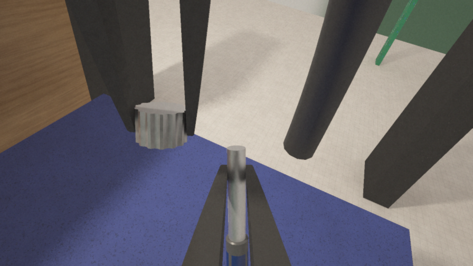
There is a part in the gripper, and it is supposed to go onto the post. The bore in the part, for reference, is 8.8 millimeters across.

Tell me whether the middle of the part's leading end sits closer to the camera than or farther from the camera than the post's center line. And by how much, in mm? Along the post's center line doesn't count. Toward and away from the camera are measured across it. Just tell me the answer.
farther, 10 mm
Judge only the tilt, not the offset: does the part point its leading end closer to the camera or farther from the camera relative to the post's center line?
farther
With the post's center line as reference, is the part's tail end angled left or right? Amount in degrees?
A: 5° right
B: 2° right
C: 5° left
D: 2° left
A
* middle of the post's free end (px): (236, 147)
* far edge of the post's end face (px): (234, 145)
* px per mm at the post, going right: 2.2
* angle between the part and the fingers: 26°
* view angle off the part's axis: 69°
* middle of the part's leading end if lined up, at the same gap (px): (236, 141)
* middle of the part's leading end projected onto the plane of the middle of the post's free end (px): (162, 145)
